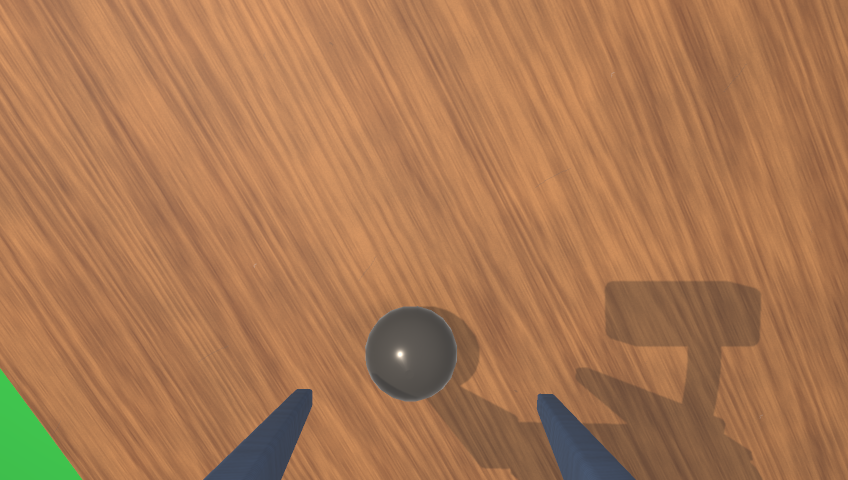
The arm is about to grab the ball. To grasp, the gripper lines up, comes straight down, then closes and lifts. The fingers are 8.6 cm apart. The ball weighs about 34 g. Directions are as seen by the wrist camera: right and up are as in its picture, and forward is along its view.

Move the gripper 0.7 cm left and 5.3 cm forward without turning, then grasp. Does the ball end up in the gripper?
Yes
